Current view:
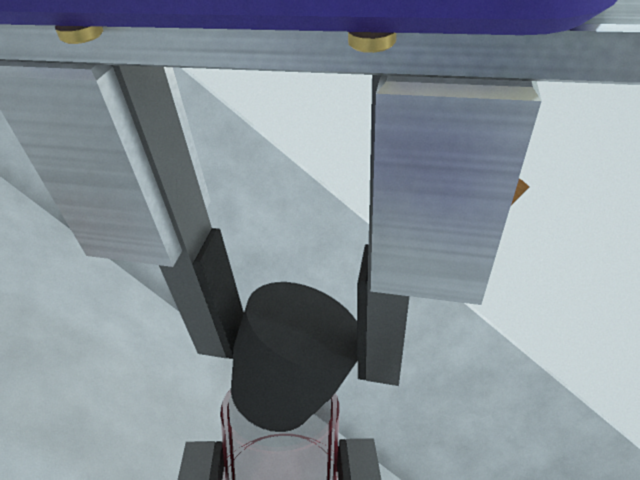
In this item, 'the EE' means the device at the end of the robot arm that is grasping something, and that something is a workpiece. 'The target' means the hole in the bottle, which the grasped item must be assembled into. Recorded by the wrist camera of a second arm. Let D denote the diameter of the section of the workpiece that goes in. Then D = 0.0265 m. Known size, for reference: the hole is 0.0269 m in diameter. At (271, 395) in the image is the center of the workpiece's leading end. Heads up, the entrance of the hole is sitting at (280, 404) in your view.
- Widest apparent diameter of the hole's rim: 106 px
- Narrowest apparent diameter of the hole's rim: 76 px
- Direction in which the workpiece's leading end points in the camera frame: [-0.36, 0.82, 0.45]
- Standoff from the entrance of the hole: 5 mm
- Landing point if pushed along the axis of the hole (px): (272, 409)
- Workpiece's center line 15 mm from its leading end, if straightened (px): (270, 345)
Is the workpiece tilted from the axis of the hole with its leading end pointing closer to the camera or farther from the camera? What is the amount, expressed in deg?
7.5° farther
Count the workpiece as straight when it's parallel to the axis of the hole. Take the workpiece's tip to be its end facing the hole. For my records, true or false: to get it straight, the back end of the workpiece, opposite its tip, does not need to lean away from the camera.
False
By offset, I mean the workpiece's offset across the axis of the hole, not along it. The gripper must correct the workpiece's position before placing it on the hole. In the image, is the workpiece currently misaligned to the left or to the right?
To the left
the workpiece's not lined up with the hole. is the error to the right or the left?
to the left
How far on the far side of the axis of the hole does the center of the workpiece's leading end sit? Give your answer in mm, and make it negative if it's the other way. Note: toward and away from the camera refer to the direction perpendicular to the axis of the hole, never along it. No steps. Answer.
-2
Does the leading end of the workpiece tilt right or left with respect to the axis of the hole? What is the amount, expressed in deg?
19.5° left
